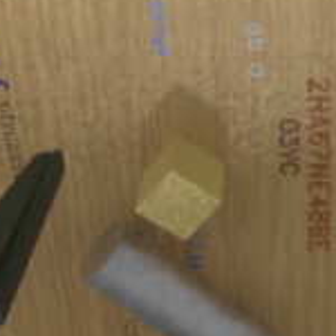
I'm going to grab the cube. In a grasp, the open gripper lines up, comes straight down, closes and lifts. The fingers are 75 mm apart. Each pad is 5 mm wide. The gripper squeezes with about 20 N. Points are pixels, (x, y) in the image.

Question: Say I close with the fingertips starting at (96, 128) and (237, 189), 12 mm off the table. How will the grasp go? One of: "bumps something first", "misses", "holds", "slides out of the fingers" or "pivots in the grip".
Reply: holds
